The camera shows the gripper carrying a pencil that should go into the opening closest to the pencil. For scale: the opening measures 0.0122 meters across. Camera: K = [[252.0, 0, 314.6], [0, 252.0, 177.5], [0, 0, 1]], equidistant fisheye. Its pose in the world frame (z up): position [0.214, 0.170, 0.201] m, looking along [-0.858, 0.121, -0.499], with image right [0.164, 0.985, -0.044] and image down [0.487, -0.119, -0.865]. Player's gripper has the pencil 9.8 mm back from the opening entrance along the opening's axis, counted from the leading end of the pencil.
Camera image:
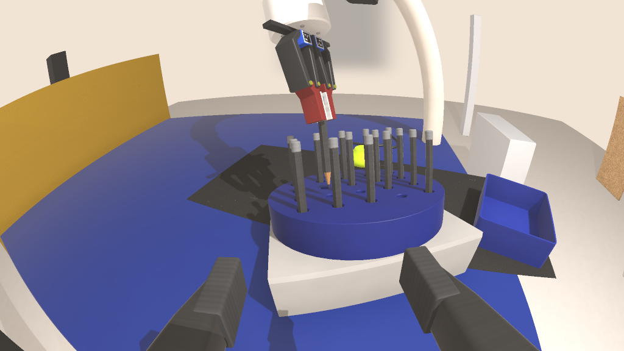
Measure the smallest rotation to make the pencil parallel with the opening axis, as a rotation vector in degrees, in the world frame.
[-1, 0, 0]

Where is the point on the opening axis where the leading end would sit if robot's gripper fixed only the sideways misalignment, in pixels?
(330, 187)

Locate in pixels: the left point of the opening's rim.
(325, 196)

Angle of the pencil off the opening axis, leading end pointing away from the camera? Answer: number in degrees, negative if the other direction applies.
0

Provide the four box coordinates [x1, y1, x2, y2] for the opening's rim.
[325, 194, 335, 197]

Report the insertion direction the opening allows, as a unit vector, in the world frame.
[0.29, 0.00, -0.96]

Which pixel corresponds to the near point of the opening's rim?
(330, 197)

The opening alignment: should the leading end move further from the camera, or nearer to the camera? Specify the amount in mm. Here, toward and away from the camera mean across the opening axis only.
Can't tell exactly from this view: probably between 1.0 mm nearer and 16.0 mm further. I'd look again from closer, or from another side.

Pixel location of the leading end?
(329, 188)

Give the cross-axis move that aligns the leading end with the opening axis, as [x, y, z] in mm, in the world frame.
[-1.7, 1.7, -0.5]

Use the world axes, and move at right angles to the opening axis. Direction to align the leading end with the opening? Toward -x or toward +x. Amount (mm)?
Unclear from this view: probably between 15.0 mm -x and 1.0 mm +x. I'd look again from closer, or from another side.

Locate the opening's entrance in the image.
(330, 195)

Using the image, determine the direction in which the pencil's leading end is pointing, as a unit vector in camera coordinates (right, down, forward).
[0.11, 0.97, 0.23]

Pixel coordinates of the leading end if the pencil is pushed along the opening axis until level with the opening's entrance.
(329, 196)

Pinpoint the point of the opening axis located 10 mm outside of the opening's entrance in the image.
(330, 187)

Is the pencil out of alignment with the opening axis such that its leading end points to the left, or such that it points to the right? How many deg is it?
1° right
